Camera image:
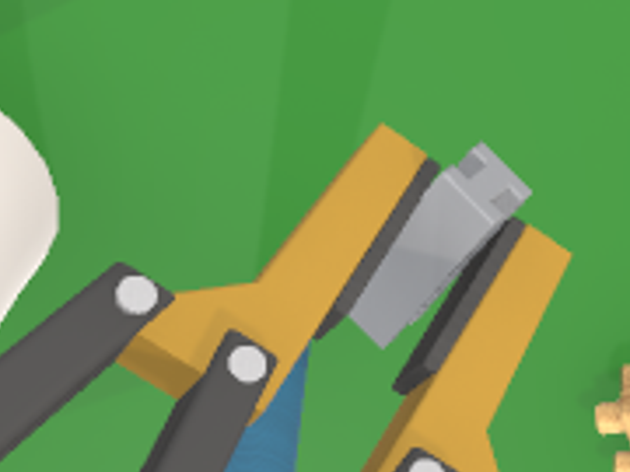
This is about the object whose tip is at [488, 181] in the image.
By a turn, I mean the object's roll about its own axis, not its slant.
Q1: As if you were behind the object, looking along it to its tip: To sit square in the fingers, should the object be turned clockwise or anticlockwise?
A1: Clockwise
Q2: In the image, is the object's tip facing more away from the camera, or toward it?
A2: Toward
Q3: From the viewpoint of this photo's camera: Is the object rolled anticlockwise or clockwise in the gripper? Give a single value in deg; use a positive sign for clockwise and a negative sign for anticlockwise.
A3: 15
